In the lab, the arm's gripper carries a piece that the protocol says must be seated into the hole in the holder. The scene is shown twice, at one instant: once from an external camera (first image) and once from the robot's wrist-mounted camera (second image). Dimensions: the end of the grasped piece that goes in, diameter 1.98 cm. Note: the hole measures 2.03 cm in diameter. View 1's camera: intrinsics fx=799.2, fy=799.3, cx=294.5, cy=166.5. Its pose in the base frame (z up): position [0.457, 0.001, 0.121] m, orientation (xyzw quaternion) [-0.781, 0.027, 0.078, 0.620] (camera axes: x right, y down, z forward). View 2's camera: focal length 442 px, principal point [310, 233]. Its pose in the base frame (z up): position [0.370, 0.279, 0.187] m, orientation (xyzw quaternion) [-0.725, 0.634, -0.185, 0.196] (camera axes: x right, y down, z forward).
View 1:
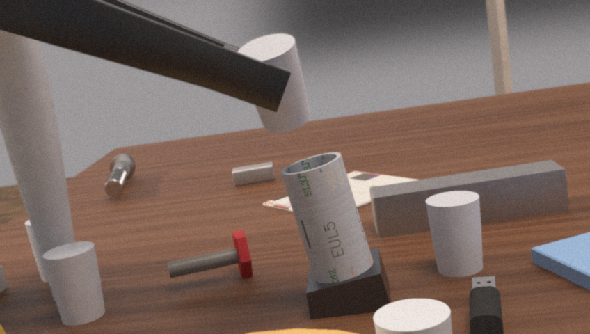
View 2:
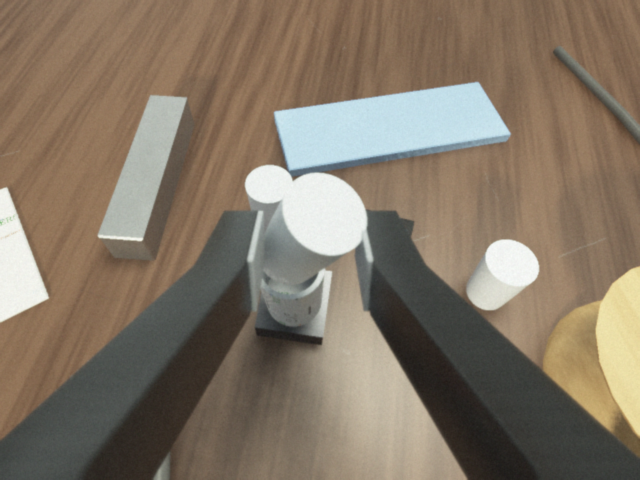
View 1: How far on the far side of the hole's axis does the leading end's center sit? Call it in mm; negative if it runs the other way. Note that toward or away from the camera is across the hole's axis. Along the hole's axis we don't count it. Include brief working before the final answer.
View 1: leading end at [286, 119], hole at [310, 163]
View 2: leading end at [288, 255], hole at [289, 264]
Let g be the gap along the axis, d the offset away from view 1's camera, and s the offset to the right in view 1
s ≈ -3.7 mm
In view 1 it looks 18.0 mm out along the axis: 0.98 g + 0.2 d = 18.0
In view 2 it looks -0.1 mm across the axis (right is positive): -0.99 d + 0.16 s = -0.1
Solving: g = 18.5 mm, d = -0.5 mm
So: -0.5
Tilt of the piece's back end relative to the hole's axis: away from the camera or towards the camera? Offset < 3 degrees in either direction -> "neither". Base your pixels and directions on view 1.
Towards
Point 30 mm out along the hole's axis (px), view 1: [287, 86]
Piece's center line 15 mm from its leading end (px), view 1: [276, 84]
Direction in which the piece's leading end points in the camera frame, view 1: [0.24, 0.82, 0.52]
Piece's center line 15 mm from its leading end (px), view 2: [305, 236]
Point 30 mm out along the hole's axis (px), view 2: [285, 228]
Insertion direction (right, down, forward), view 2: [0.00, 0.39, 0.92]
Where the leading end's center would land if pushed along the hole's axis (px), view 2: [290, 275]
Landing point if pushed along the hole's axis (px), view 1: [301, 166]
